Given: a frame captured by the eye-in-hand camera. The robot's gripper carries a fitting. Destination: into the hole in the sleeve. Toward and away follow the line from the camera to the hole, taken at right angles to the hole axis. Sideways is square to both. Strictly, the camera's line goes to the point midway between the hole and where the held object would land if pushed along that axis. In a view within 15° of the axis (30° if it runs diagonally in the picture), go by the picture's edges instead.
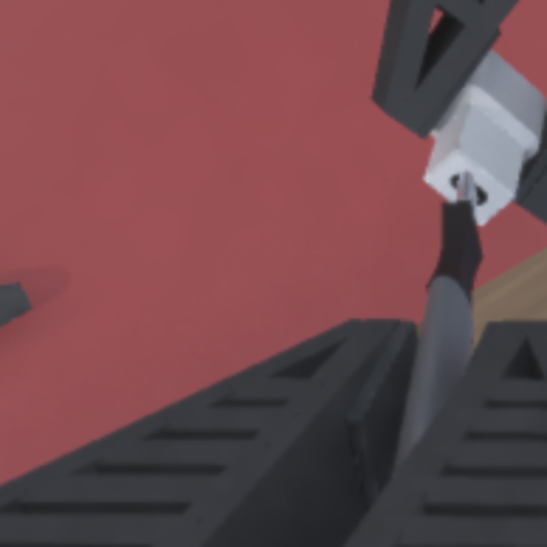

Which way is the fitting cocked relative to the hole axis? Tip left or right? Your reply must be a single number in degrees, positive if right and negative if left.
-3
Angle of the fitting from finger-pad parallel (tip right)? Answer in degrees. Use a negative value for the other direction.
-10
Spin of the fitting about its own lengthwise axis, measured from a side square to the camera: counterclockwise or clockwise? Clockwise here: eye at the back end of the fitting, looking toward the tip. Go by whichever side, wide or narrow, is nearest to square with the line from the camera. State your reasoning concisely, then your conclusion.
Across its tip, its midline runs from (462, 187) to (475, 186)
Square to the camera, that would run from (461, 185) to (475, 188)
So it's rolled about 17° counterclockwise
Answer: Counterclockwise
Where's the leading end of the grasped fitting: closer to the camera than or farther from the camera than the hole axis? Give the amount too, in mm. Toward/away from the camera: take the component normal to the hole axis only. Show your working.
Tip at (468, 186), hole at (469, 189)
Gap along the axis ≈ 9.8 mm
Pushed straight in, it lands at (480, 141)
Its miss has a component of 49.8 px closer to the camera
Scale that way ≈ 7.7 px/mm
Offset = 49.8 / 7.7 = 6.5 mm
Answer: Closer, 6.5 mm
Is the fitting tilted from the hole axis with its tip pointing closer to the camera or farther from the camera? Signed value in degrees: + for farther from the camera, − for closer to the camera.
6
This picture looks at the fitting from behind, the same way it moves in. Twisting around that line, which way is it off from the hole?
Clockwise.
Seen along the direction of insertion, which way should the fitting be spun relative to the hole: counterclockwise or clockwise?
It should be spun counterclockwise.
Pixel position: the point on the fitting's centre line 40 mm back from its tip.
(439, 396)
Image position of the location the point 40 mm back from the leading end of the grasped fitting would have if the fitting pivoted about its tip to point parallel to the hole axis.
(404, 431)
